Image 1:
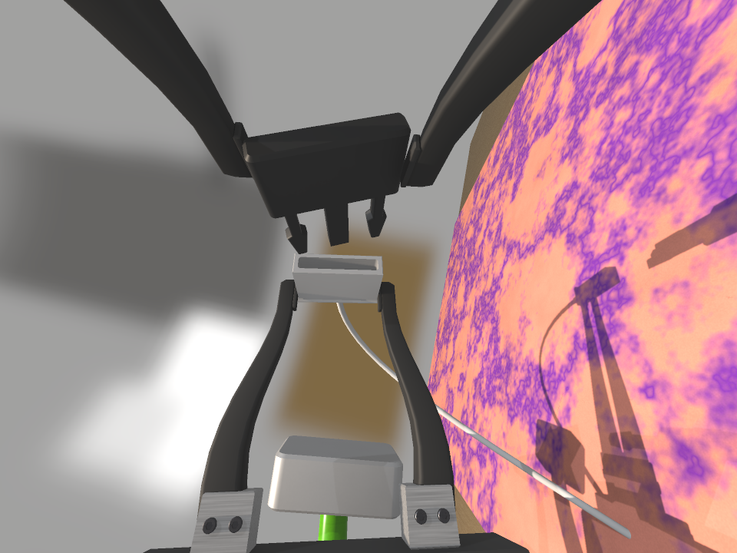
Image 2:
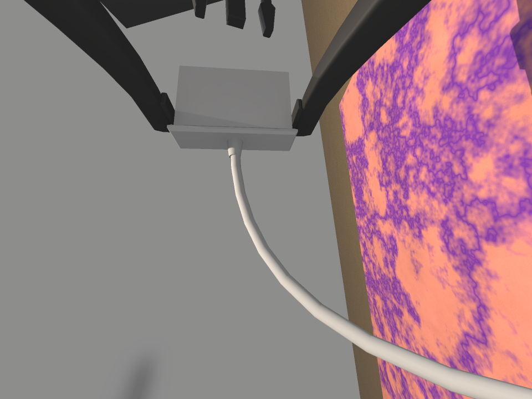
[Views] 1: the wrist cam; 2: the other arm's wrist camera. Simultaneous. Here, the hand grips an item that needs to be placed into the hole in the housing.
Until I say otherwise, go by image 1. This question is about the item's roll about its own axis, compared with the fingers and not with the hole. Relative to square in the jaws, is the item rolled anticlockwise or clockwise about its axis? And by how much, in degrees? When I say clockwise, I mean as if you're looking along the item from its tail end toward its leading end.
anticlockwise, 15.5°
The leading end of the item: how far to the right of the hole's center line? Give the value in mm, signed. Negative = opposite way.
-0.1
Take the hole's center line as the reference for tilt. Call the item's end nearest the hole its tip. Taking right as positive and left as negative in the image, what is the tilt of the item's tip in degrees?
2.9°
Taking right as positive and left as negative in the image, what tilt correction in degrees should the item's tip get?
-2.9°
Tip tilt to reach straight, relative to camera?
7.2° toward the camera.
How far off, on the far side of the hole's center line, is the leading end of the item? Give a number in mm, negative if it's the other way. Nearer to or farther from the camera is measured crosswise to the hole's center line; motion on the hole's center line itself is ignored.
-4.6
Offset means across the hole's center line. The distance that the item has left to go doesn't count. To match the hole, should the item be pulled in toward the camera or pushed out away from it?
Pushed out
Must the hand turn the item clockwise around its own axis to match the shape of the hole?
yes
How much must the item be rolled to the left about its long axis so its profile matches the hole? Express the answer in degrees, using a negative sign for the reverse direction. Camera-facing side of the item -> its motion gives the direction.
15.3
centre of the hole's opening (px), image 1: (338, 263)
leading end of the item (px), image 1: (338, 239)
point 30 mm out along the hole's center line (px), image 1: (339, 218)
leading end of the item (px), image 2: (236, 22)
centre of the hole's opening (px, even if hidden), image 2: (235, 79)
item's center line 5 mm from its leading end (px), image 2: (235, 12)
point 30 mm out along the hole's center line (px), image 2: (236, 22)
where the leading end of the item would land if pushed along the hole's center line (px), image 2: (235, 69)
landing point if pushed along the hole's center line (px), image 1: (338, 272)
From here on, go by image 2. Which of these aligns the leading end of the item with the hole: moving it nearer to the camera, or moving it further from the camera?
further
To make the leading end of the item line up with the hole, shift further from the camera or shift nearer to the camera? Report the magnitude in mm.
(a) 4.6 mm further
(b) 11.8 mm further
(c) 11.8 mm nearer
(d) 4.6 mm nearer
a
